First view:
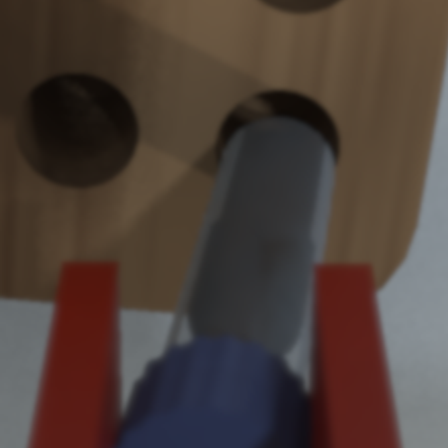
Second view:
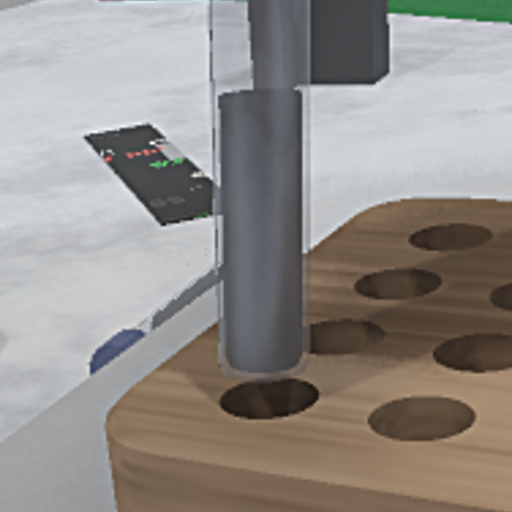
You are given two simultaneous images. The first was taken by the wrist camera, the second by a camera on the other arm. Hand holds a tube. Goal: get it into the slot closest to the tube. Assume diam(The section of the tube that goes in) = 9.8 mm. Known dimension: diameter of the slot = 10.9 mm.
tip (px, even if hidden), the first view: (278, 167)
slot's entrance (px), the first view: (277, 148)
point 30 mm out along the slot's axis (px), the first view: (288, 310)
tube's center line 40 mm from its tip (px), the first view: (226, 400)
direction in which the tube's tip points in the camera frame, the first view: [0.17, -0.50, 0.85]
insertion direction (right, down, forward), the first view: [0.05, -0.51, 0.86]
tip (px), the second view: (263, 369)
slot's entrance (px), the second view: (269, 397)
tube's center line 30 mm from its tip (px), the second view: (259, 76)
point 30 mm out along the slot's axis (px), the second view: (248, 117)
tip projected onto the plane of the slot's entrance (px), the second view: (265, 397)
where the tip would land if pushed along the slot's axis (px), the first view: (277, 152)

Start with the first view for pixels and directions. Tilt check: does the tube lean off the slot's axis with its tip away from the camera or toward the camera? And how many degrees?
away, 1 degree

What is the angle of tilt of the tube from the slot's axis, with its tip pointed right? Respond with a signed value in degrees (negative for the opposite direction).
6

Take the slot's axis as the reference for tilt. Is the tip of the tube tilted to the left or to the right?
The tip is tilted to the right.

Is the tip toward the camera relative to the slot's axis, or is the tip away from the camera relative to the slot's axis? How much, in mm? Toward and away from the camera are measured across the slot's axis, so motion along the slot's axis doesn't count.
away, 0.4 mm

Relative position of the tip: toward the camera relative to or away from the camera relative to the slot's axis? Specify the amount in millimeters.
away, 0.4 mm

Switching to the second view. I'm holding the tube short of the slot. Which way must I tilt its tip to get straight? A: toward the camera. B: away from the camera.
B

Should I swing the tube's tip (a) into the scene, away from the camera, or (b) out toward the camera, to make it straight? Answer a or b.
a
